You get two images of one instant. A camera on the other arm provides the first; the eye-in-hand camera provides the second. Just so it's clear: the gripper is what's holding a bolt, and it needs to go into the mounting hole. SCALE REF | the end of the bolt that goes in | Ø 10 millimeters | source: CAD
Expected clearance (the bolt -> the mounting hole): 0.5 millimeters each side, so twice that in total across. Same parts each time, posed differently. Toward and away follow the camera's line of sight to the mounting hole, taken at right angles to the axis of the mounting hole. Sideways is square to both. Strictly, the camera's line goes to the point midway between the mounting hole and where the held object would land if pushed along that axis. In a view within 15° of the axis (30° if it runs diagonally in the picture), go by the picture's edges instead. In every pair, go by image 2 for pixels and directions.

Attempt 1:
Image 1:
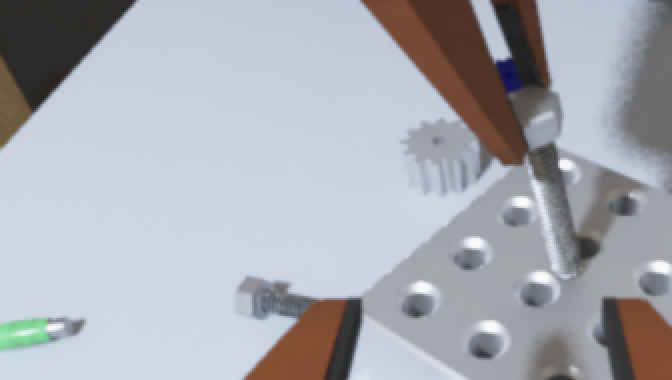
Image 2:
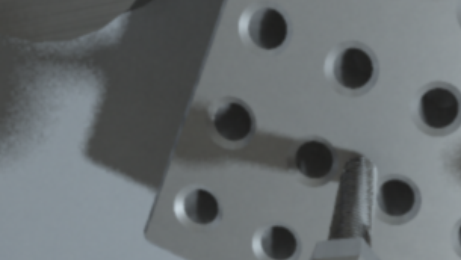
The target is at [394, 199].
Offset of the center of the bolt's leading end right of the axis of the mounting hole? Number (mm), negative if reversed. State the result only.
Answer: -12
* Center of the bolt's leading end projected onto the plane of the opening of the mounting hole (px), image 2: [360, 171]
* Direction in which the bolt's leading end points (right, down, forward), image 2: [0.06, -0.43, 0.90]

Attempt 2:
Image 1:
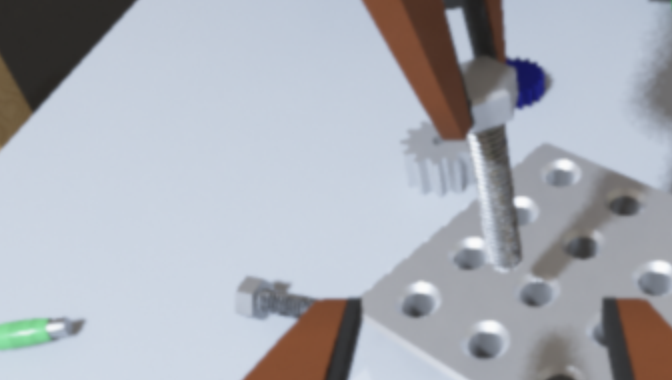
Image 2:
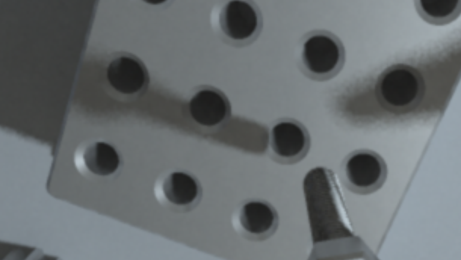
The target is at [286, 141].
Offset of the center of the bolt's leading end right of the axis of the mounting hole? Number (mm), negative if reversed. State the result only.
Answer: 12
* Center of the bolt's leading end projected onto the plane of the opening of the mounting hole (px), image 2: [323, 157]
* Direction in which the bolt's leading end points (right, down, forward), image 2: [-0.12, -0.38, 0.92]

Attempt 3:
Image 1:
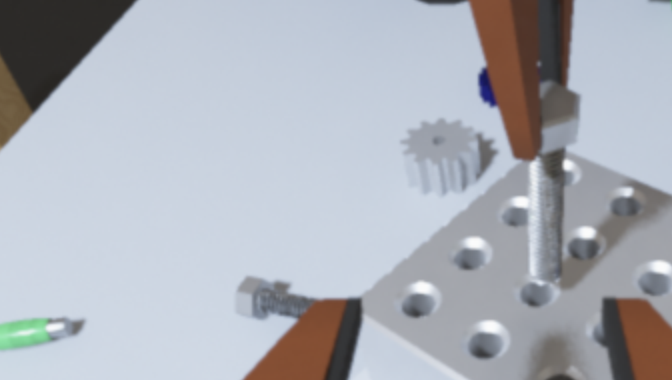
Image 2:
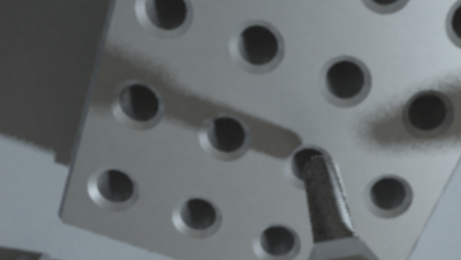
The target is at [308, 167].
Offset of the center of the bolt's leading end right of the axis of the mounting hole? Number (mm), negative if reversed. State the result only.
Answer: 3
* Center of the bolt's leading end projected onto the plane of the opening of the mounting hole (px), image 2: [321, 154]
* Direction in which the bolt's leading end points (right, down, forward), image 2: [-0.12, -0.43, 0.90]

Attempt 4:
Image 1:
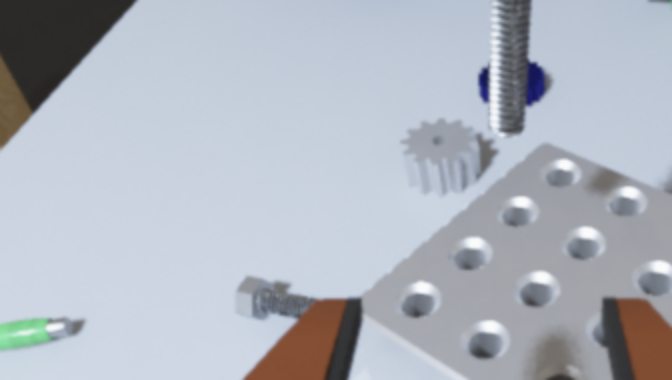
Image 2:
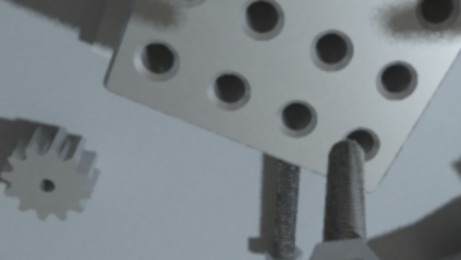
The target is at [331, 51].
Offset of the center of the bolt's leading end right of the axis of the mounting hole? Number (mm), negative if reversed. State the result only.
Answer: -2
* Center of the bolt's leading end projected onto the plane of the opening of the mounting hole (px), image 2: [330, 67]
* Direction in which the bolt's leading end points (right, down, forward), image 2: [0.00, -0.50, 0.86]

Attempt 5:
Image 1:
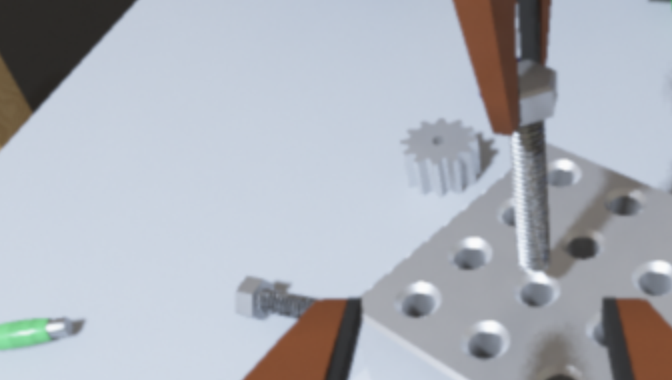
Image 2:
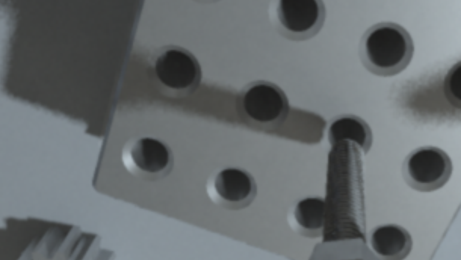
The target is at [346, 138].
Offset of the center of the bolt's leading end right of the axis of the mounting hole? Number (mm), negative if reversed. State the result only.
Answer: 0
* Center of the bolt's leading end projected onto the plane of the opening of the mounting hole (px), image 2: [346, 138]
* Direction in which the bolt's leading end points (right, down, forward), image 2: [0.00, -0.50, 0.86]

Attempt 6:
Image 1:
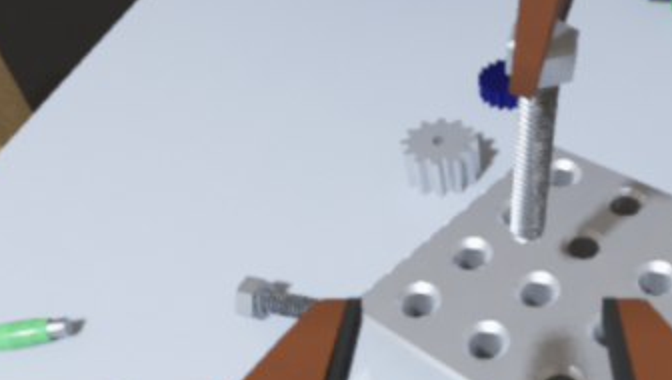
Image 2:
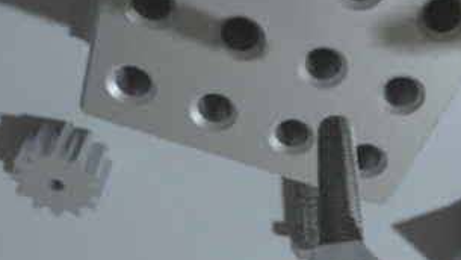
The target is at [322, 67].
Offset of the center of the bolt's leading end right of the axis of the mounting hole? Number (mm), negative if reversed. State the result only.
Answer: 4
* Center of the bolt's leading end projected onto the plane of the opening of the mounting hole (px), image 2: [337, 69]
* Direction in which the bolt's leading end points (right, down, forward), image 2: [-0.05, -0.61, 0.79]
